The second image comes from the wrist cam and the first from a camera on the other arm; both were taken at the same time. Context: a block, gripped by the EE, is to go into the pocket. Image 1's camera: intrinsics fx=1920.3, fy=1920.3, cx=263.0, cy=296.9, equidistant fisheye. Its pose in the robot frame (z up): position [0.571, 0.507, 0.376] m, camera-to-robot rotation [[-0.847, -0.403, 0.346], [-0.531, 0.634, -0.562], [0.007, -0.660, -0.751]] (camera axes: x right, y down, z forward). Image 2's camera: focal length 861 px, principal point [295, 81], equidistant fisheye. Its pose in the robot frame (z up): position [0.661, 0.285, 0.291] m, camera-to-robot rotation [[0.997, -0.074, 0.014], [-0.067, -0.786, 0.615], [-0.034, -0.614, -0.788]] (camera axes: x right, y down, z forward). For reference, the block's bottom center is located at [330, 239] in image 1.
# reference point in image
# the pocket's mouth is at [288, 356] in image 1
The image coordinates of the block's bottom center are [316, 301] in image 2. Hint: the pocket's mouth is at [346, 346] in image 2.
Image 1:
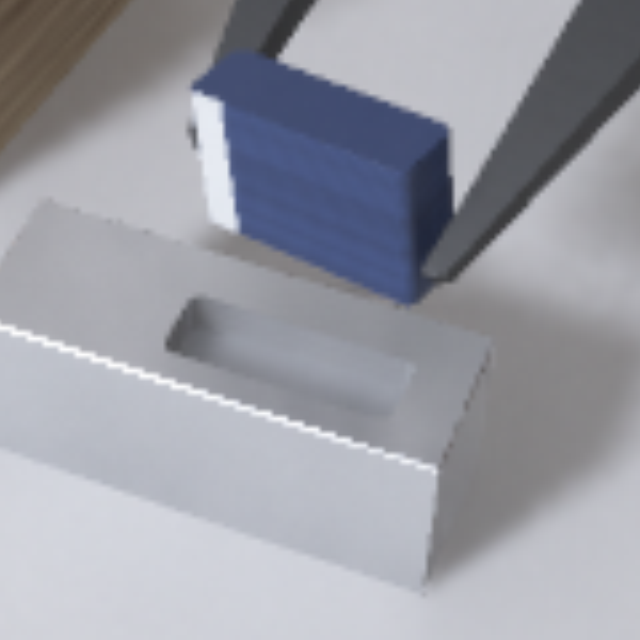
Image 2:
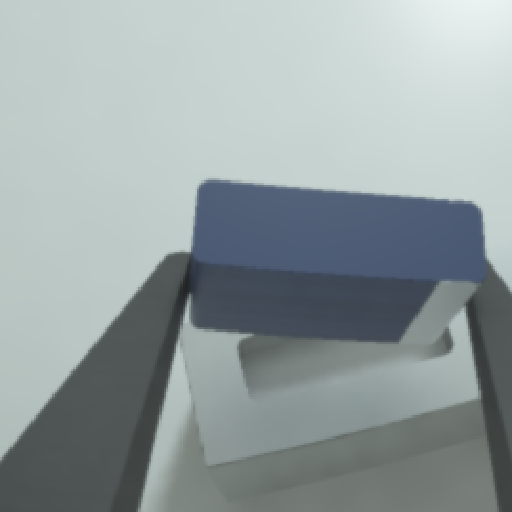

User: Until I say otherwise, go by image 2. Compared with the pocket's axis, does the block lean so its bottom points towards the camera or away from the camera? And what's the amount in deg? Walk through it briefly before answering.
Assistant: Bottom at [316, 301]
20 mm back along its center line: [337, 246]
If it were straight, that would be at [314, 242]
The difference has a component of 3.3 px towards the camera
At about 6.7 px/mm, that's 3.3 / 6.7 = 0.5 mm
Its upper end leans asin(0.5 / 20) = 1° that way, so its bottom points away from the camera
Final answer: 1° away

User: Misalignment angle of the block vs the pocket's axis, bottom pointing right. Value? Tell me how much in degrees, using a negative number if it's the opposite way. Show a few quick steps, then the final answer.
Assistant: Bottom at [316, 301]
20 mm back along its center line: [337, 246]
If it were straight, that would be at [314, 242]
The difference has a component of 23.4 px right
At about 7.57 px/mm, that's 23.4 / 7.57 = 3.1 mm
Its upper end leans asin(3.1 / 20) = 9° that way, so its bottom points left
Final answer: -9

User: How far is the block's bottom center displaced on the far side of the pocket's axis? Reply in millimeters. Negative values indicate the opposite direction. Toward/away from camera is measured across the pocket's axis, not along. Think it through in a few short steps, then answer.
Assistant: Image 2: bottom at [316, 301], pocket at [346, 346]
Image 1: bottom at [330, 239], pocket at [288, 356]
Let g be the gap along the axis, d the offset away from image 2's camera, and s the offset to the right in image 2
s ≈ -5.0 mm
In image 2 it looks 6.7 mm out along the axis: 0.35 g + 0.94 d + 0.04 s = 6.7
In image 1 it looks 17.4 mm out along the axis: 0.64 g - 0.62 d + 0.45 s = 17.4
Solving: g = 27.8 mm, d = -3.0 mm
Final answer: -3.0

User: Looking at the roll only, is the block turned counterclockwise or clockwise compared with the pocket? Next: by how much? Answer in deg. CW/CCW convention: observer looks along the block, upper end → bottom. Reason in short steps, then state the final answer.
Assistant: Across its bottom, its midline runs from [191, 291] to [437, 309]
Matched to the pocket, that would run from [193, 322] to [431, 279]
So it's rolled about 16° clockwise
Final answer: 16° clockwise

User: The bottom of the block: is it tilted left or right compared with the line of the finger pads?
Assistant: Left
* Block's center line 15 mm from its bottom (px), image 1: [322, 159]
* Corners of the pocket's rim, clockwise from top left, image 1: [192, 292], [417, 363], [389, 423], [159, 349]
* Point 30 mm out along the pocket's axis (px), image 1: [291, 225]
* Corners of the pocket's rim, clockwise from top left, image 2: [235, 339], [435, 290], [457, 351], [250, 404]
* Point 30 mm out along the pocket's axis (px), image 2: [349, 278]
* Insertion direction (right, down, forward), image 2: [0.03, 0.61, 0.79]
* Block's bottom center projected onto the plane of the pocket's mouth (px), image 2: [318, 361]
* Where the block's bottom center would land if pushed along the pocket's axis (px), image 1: [324, 360]
